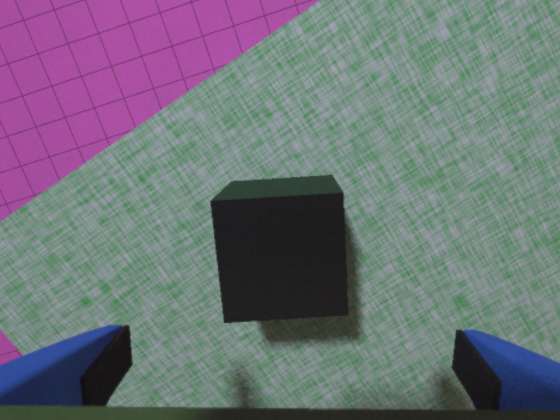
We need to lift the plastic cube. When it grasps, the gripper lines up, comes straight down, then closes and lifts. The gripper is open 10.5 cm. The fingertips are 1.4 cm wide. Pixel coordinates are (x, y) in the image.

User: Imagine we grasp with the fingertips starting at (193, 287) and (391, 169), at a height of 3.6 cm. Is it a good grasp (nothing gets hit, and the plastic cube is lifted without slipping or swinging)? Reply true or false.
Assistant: true
